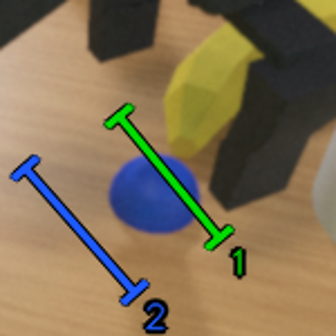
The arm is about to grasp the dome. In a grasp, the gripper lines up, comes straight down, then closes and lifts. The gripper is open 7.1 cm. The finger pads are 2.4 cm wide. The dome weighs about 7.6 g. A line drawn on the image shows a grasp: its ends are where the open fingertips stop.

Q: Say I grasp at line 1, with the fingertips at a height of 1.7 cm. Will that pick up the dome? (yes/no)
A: no
